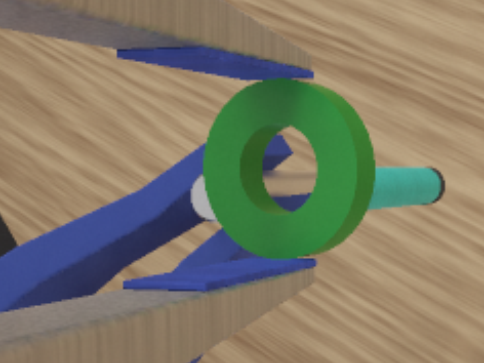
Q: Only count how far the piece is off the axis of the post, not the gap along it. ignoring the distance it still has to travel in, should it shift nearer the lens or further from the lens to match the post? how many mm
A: further from the lens, 22.6 mm
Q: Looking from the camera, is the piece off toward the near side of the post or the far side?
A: Near side
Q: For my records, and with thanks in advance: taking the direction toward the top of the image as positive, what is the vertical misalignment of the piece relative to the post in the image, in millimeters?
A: +4.8 mm
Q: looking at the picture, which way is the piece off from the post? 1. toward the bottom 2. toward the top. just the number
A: 2
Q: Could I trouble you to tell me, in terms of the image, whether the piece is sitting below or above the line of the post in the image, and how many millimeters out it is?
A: Above, 4.8 mm
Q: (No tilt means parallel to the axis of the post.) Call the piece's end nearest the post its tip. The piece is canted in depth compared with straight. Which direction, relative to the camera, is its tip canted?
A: Toward the camera
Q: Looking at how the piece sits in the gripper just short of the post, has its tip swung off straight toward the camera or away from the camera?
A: Its tip has swung 4° toward the camera.
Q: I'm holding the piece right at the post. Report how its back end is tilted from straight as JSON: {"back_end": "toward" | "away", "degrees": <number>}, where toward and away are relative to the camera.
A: {"back_end": "away", "degrees": 4}
